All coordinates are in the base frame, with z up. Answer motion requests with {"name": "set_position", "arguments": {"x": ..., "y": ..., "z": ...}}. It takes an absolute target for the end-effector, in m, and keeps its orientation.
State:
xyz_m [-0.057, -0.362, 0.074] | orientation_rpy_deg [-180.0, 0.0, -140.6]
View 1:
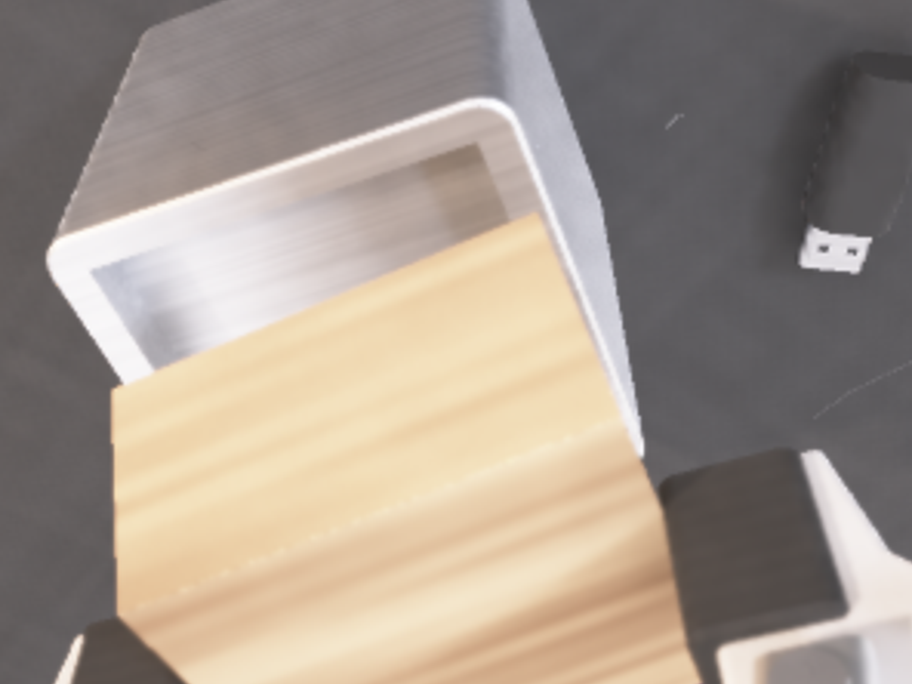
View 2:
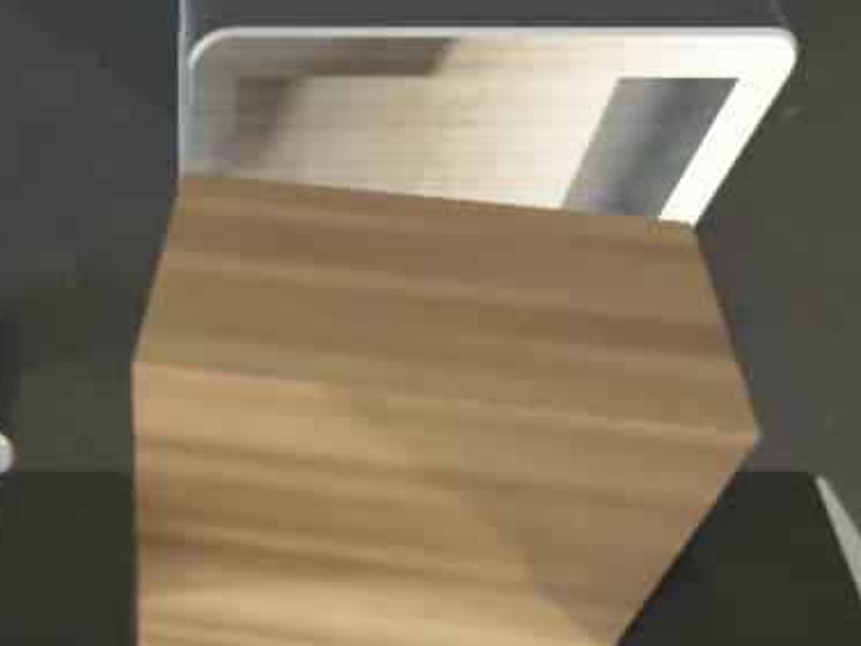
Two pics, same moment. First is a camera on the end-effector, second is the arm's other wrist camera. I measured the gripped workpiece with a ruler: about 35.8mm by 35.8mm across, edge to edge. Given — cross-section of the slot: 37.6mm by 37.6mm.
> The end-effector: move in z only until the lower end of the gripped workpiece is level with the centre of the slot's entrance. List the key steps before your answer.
Now at [-0.057, -0.362, 0.074]
Move by [0.000, 0.000, -0.013]
x: -0.057 + 0.000 = -0.057
y: -0.362 + 0.000 = -0.362
z: 0.074 - 0.013 = 0.061
So: {"name": "set_position", "arguments": {"x": -0.057, "y": -0.362, "z": 0.061}}
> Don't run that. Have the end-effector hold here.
{"name": "set_position", "arguments": {"x": -0.057, "y": -0.362, "z": 0.074}}
